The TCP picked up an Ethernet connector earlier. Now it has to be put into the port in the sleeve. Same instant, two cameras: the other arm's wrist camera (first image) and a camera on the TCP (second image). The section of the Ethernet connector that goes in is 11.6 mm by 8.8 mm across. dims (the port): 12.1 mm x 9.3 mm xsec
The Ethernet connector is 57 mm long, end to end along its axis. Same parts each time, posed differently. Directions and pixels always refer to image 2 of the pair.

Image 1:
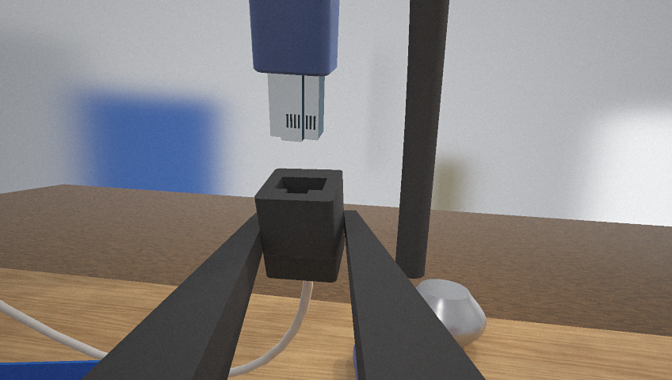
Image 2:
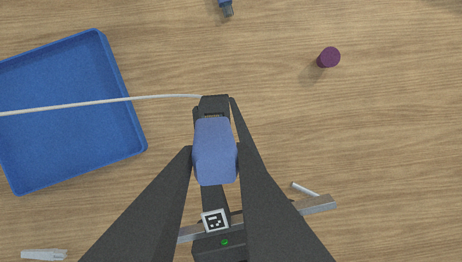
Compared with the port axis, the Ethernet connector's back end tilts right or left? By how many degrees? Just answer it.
4° right
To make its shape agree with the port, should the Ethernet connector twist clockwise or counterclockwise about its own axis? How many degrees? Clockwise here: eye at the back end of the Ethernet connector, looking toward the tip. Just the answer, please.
1° counterclockwise
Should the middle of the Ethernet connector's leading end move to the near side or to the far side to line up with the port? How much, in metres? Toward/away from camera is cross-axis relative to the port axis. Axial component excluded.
0.0024 m to the far side
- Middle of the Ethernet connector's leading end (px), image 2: (212, 120)
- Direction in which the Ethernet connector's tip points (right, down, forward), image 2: [-0.09, -0.36, 0.93]

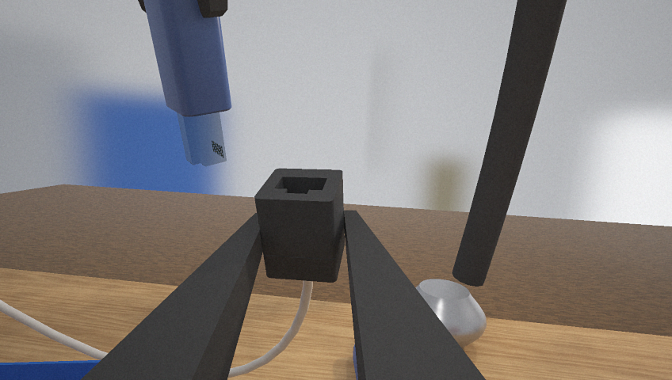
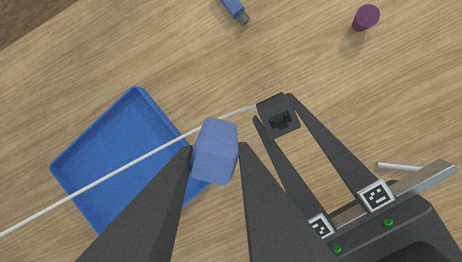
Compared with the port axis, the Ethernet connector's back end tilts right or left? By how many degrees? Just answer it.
2° right
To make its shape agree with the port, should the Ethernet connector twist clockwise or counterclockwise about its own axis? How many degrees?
42° counterclockwise
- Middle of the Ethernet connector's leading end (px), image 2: (219, 124)
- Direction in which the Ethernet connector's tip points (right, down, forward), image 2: [0.01, -0.30, 0.95]

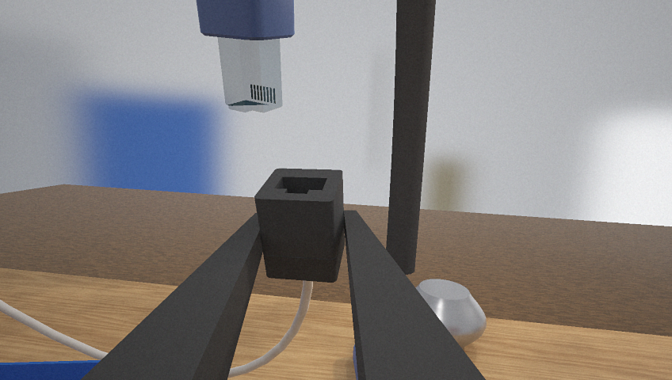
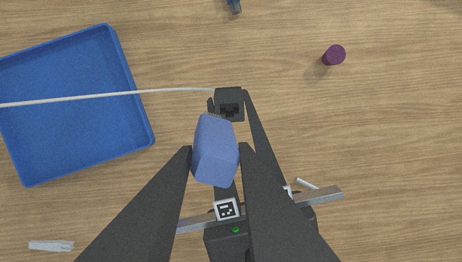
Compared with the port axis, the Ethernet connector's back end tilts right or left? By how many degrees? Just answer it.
4° right
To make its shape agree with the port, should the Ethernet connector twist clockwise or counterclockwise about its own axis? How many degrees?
22° counterclockwise
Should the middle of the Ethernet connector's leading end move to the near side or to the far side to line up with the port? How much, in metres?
0.0009 m to the near side
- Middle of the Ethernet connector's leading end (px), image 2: (212, 119)
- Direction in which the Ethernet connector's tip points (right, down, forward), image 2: [-0.09, -0.38, 0.92]

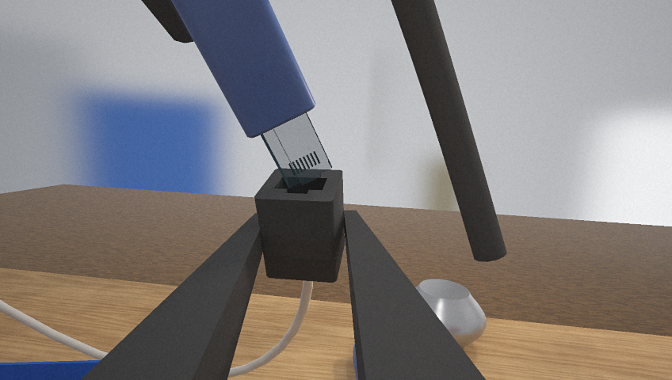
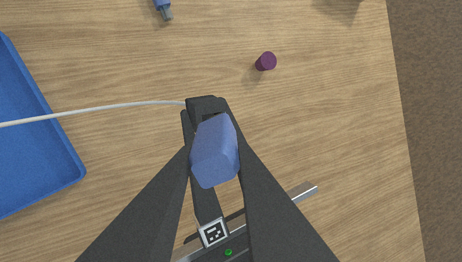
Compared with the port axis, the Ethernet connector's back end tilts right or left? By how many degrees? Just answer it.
22° left
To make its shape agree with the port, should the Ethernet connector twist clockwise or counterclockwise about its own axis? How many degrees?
20° clockwise
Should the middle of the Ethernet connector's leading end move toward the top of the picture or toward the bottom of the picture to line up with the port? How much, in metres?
0.0001 m down
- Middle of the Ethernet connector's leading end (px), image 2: (217, 119)
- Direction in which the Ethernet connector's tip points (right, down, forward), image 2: [-0.02, -0.37, 0.93]
